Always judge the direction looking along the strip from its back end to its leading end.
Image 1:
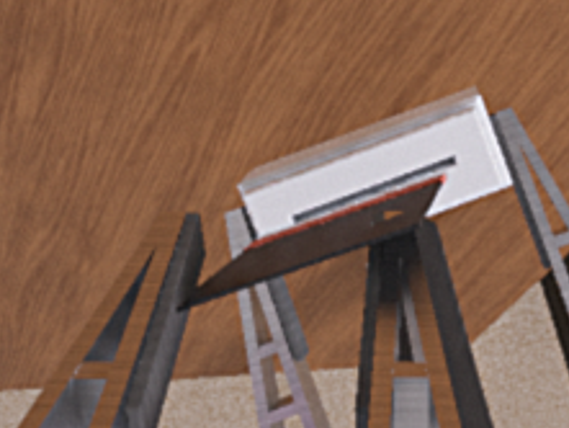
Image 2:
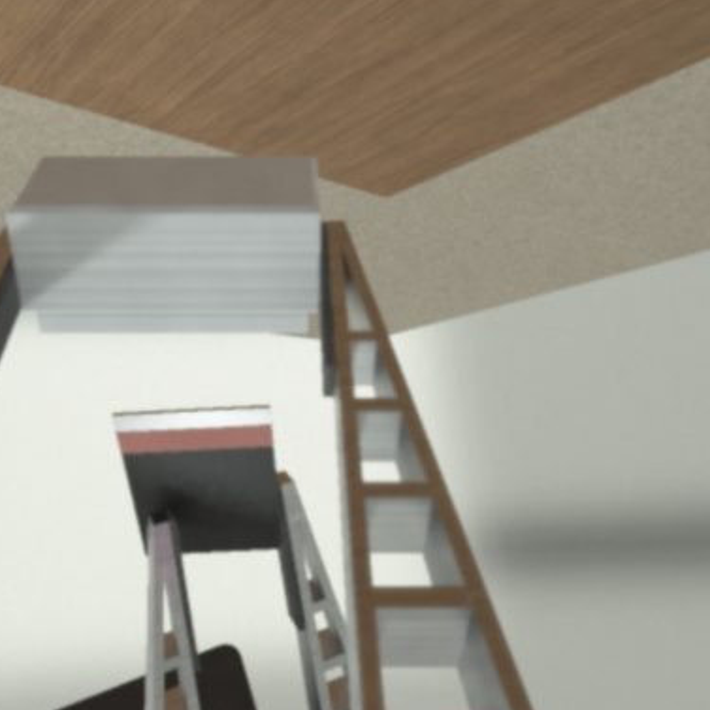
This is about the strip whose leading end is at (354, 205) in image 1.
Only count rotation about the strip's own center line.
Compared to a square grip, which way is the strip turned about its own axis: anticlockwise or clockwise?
anticlockwise
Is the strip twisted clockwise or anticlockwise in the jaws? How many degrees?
anticlockwise, 20°
